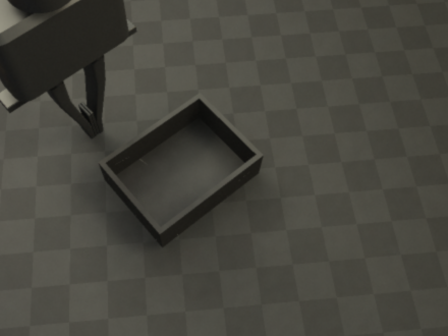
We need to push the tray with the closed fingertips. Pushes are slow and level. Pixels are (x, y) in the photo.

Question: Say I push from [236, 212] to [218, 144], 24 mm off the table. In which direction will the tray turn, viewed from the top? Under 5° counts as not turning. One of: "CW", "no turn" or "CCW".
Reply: CCW
